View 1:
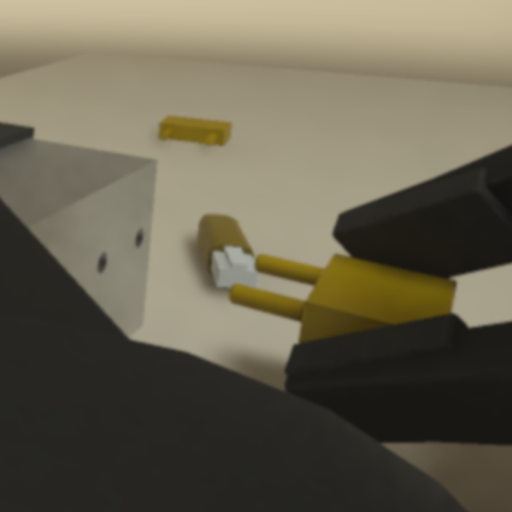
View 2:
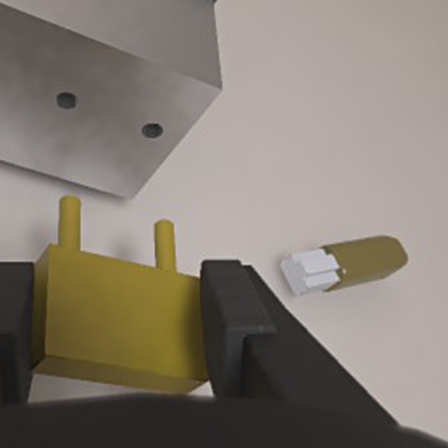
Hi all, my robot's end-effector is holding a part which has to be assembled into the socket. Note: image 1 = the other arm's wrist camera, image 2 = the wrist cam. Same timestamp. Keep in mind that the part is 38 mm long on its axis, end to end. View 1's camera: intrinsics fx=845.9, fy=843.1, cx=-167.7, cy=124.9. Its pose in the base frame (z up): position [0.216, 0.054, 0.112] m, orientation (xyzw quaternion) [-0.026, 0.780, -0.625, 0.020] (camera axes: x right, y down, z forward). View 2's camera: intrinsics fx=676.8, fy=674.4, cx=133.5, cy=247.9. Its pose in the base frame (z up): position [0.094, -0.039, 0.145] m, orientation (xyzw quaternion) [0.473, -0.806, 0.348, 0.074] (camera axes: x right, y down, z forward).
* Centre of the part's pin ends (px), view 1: [244, 276]
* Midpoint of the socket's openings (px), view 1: [121, 250]
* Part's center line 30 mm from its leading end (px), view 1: [399, 315]
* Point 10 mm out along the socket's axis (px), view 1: [162, 260]
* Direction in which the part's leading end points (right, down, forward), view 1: [-0.78, -0.16, 0.60]
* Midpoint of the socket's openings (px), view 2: [110, 116]
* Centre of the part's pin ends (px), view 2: [118, 211]
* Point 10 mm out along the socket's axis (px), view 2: [109, 147]
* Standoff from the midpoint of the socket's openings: 28 mm
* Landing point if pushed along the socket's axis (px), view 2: [119, 119]
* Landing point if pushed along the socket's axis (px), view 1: [125, 248]
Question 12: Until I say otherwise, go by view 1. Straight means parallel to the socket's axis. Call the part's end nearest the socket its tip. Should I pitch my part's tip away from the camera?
Yes.
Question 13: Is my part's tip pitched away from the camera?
No.
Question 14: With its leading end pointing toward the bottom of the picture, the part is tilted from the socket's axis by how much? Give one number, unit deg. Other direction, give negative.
-1
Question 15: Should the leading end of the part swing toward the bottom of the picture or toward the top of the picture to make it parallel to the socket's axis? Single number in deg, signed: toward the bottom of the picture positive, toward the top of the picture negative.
1
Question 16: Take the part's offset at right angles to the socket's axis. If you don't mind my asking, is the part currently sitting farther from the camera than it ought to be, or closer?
farther
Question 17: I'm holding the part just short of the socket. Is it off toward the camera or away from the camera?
It's off away from the camera.
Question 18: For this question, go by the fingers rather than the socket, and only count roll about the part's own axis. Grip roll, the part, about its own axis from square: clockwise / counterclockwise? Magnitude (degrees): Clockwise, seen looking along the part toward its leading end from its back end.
Clockwise, 26°
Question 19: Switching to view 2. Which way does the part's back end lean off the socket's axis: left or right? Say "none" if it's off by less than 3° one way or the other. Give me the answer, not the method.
none
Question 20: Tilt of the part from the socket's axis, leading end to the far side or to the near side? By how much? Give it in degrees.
Near side, 2°
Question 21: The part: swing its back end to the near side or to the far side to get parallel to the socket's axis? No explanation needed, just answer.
Near side
